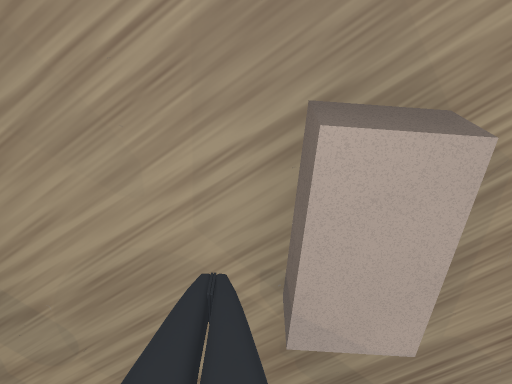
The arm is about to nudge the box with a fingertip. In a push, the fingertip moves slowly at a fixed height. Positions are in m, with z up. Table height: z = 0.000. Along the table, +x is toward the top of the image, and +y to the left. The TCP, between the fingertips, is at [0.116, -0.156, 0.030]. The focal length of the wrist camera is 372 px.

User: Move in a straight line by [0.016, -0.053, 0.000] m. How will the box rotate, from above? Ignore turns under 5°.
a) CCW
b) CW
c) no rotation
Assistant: c
